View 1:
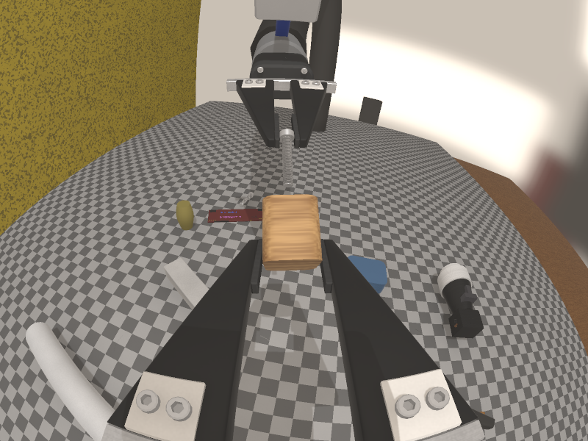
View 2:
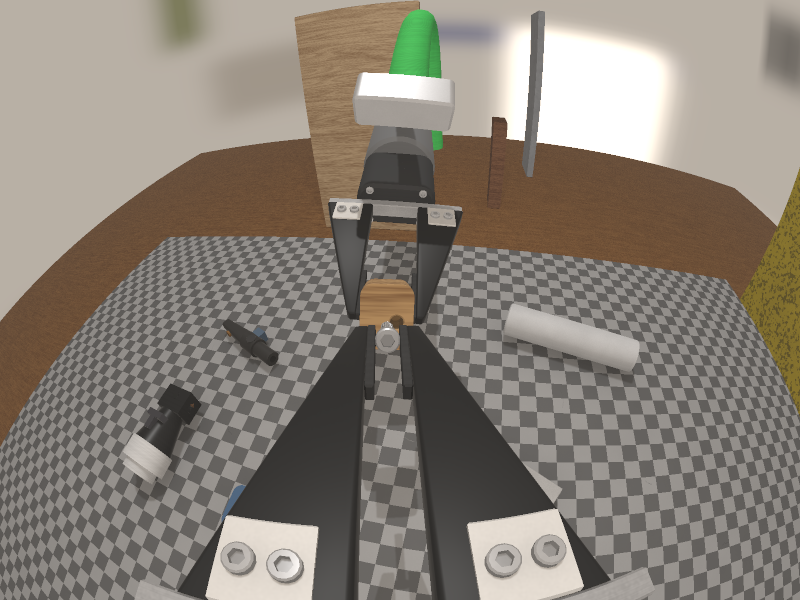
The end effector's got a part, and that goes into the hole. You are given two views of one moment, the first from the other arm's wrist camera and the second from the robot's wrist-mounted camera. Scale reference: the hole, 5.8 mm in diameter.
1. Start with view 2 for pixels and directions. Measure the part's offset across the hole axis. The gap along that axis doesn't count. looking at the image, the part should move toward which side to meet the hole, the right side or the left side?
the right side
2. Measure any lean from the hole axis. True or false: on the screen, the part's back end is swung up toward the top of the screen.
True
